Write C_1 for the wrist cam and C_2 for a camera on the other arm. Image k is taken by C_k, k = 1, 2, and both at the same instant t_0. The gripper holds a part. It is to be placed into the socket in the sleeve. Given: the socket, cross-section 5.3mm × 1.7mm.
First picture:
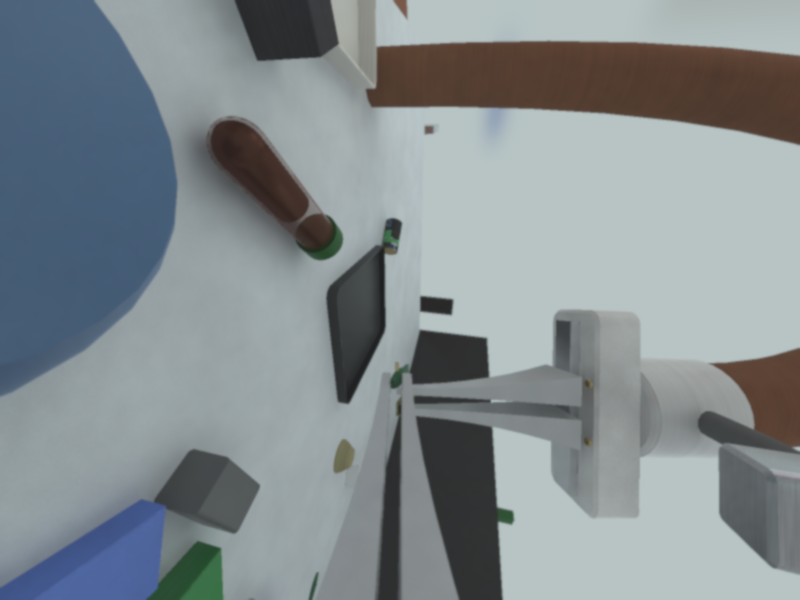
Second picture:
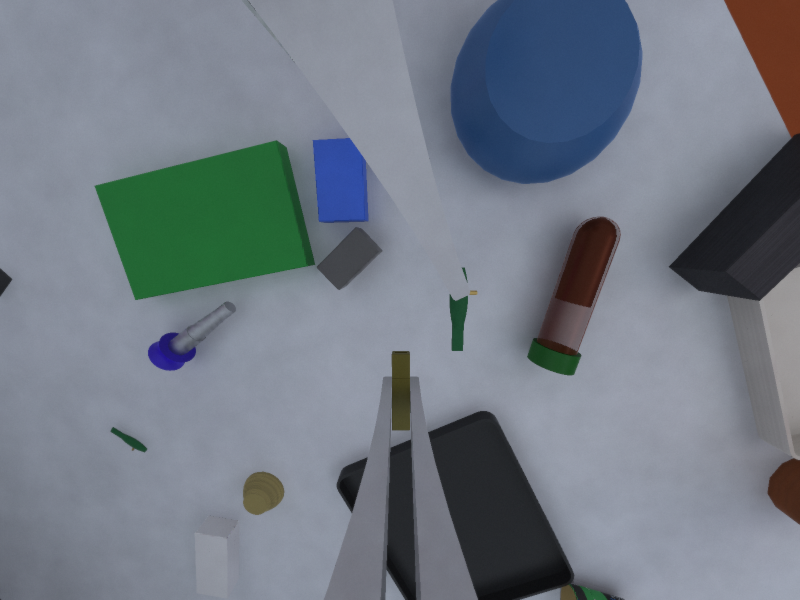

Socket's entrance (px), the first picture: [400, 409]
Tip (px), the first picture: [407, 368]
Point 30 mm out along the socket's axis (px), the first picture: [386, 431]
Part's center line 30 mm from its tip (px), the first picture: [395, 381]
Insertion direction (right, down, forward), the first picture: [0.21, 0.05, 0.98]
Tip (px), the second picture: [457, 350]
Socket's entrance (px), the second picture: [400, 352]
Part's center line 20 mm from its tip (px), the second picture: [458, 304]
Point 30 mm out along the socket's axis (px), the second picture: [400, 285]
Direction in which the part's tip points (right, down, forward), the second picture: [0.00, 0.99, 0.15]
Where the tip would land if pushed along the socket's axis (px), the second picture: [457, 355]
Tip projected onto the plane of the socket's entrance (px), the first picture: [408, 367]

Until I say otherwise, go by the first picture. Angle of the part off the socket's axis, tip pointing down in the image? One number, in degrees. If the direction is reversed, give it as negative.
0

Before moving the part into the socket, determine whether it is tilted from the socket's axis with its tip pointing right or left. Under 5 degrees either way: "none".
none

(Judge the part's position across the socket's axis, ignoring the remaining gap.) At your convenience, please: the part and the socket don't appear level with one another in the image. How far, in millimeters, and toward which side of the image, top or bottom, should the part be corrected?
Toward the bottom, 24 mm

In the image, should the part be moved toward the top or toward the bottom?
Bottom

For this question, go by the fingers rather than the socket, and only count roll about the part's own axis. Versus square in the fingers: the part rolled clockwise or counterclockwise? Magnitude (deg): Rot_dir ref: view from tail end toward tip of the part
Can't tell exactly from this view: somewhere between 10 degrees clockwise and 19 degrees counterclockwise. I'd look again from closer, or from another side.

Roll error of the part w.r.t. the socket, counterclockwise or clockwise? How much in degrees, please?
Can't tell exactly from this view: probably between 9 degrees clockwise and 20 degrees counterclockwise. I'd look again from closer, or from another side.

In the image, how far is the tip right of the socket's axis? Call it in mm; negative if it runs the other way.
5

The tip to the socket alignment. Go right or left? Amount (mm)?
Left, 5 mm

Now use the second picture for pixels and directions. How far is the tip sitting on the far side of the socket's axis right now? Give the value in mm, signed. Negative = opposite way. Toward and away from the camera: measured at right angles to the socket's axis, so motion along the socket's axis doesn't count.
-1
